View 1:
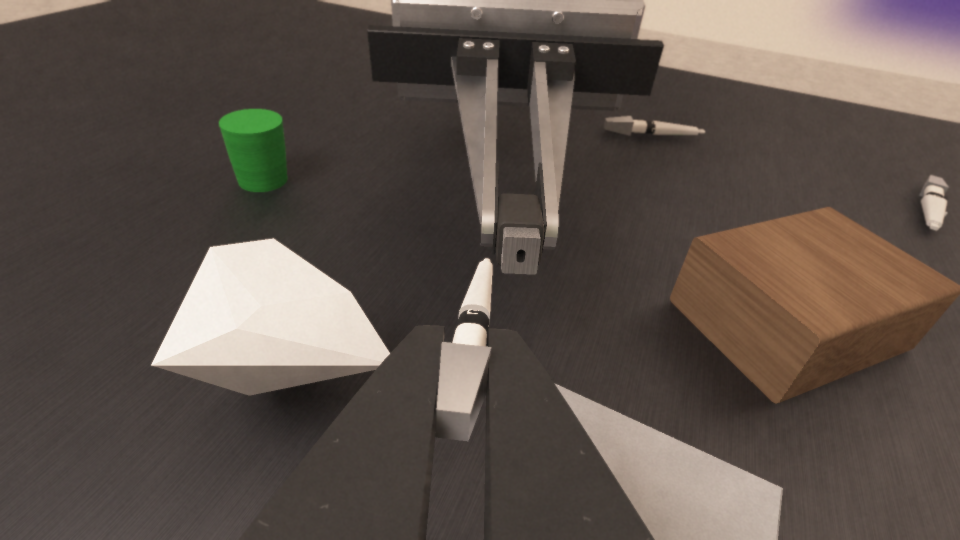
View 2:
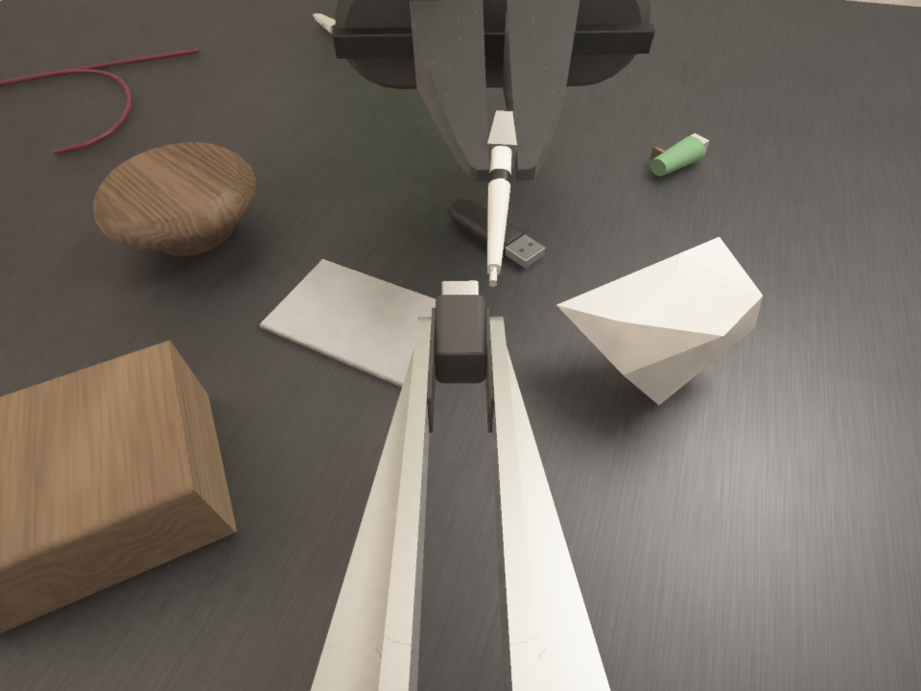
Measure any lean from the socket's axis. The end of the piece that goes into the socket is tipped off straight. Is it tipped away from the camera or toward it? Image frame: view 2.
away
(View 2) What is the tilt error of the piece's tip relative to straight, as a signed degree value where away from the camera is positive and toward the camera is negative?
+9°
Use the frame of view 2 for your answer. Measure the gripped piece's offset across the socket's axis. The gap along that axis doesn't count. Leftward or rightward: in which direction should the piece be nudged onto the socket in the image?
Leftward
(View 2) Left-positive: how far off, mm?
-9.2 mm
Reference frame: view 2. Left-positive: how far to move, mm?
9.2 mm
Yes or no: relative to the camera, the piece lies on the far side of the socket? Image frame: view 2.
Yes
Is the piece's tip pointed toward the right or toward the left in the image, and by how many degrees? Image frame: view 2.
Toward the left, 6°
